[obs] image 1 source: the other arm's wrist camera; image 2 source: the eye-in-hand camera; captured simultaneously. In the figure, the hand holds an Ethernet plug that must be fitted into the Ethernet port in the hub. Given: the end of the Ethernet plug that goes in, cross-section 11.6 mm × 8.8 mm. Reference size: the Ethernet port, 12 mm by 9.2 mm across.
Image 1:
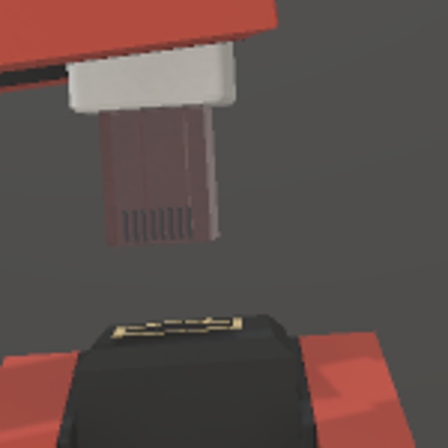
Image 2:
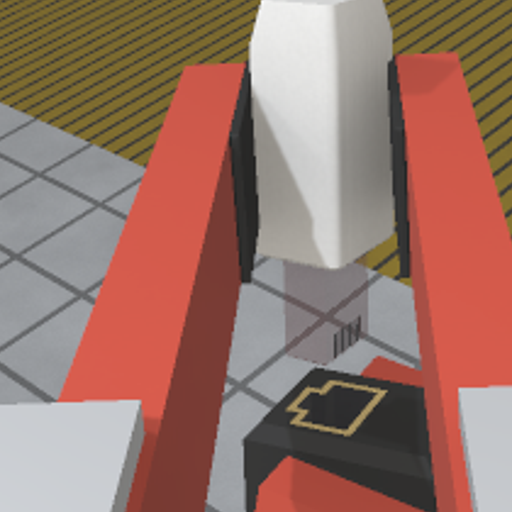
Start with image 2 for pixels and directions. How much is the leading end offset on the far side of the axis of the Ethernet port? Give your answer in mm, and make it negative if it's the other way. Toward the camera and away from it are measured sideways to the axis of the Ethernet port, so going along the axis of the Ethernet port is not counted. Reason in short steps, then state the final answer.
Image 2: leading end at (327, 346), Ethernet port at (339, 406)
Image 1: leading end at (163, 243), Ethernet port at (178, 327)
Let g be the gap along the axis, d the offset away from image 2's camera, and s the offset to the right in image 2
s ≈ -1.5 mm
In image 2 it looks 8.2 mm out along the axis: 0.89 g + 0.46 d = 8.2
In image 1 it looks -0.9 mm across the axis (right is positive): 0.93 d + 0.37 s = -0.9
Solving: g = 9.4 mm, d = -0.4 mm
So: -0.4
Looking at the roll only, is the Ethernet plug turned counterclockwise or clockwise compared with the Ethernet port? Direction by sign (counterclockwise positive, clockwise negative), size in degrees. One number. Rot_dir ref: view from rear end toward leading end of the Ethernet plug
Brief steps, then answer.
Across its leading end, its midline runs from (301, 339) to (354, 352)
Matched to the Ethernet port, that would run from (299, 341) to (356, 351)
So it's rolled about 7° clockwise
So: -7
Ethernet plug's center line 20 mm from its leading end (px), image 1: (152, 63)
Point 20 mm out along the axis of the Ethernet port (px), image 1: (164, 148)
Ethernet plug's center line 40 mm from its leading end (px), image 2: (322, 69)
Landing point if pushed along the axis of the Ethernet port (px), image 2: (329, 408)
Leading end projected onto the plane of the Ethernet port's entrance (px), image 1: (170, 327)
